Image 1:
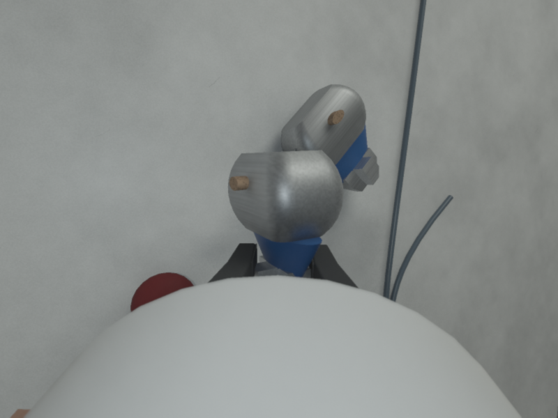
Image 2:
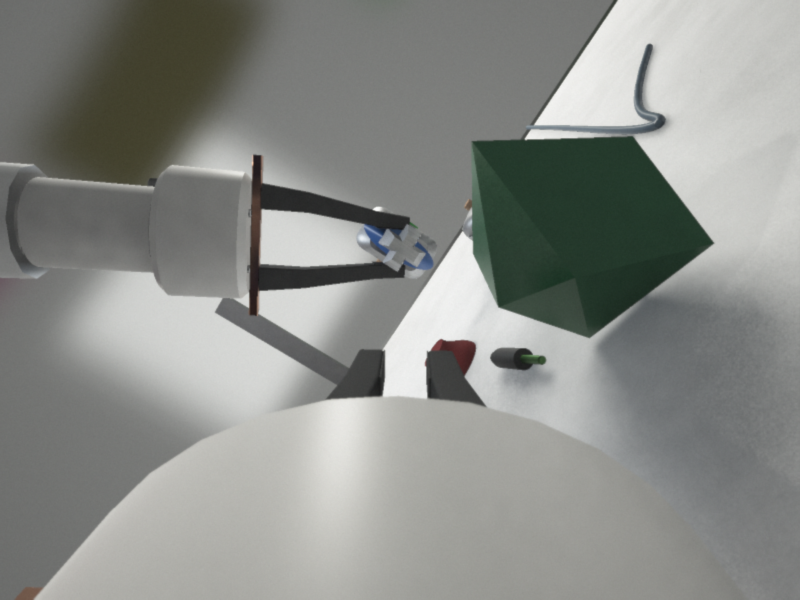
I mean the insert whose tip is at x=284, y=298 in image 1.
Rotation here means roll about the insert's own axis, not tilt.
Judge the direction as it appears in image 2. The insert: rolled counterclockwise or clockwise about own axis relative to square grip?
Clockwise
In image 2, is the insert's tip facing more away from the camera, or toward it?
Toward
